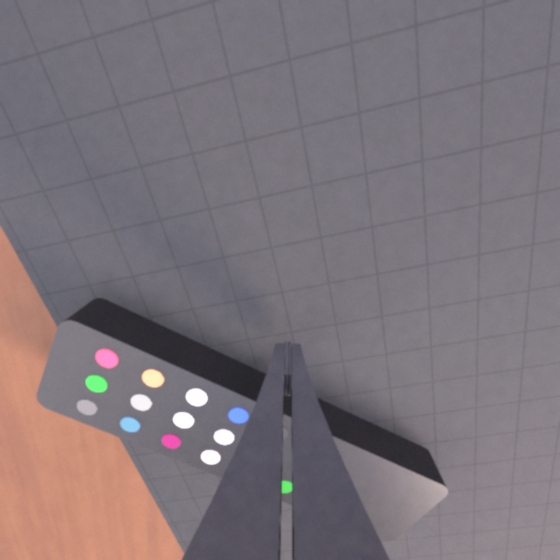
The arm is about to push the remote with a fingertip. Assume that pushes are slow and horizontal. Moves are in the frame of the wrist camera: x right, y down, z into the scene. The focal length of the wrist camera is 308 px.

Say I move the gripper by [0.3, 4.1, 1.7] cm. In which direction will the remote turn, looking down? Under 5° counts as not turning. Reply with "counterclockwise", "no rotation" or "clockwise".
clockwise

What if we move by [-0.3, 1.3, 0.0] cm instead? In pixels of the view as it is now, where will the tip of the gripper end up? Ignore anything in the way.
[278, 389]

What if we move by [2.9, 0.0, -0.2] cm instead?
[371, 352]
